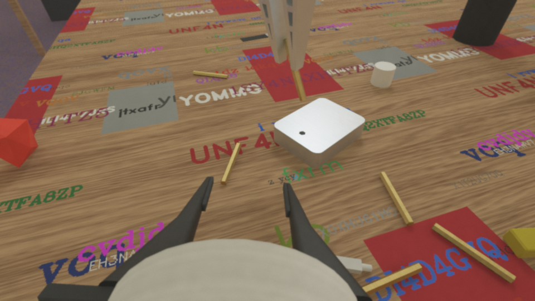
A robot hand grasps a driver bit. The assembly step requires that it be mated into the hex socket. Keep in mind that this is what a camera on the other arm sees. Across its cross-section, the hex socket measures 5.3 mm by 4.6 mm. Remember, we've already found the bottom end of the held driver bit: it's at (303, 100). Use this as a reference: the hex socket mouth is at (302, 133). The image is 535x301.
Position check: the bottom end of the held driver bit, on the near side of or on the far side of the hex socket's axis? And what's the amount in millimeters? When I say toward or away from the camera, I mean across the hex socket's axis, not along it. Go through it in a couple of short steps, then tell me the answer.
Tip at (303, 100), hex socket at (302, 133)
Gap along the axis ≈ 30.9 mm
Pushed straight in, it lands at (300, 134)
Its miss has a component of 1.8 px to the near side
Scale that way ≈ 0.81 px/mm
Offset = 1.8 / 0.81 = 2.2 mm
Final answer: near side, 2.2 mm
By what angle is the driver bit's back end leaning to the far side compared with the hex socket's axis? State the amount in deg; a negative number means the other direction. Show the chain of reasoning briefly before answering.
If it were straight, the driver bit would be seen about 58° from end-on
It's seen about 78° from end-on
Its back end leans 78 - 58 = 20° to the far side, so its tip points to the near side
Final answer: 20
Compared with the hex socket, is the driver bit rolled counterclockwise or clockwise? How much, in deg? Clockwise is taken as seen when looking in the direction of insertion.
Unclear from this view: probably between 10° clockwise and 48° counterclockwise. A closer look or another angle would help.
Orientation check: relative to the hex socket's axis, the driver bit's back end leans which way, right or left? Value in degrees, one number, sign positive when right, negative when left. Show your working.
Tip at (303, 100)
30 mm back along its center line: (291, 57)
If it were straight, that would be at (307, 59)
The difference has a component of 16.2 px left
At about 1.56 px/mm, that's 16.2 / 1.56 = 10.4 mm
Its back end leans asin(10.4 / 30) = 20° that way, so its tip points right
Final answer: -20
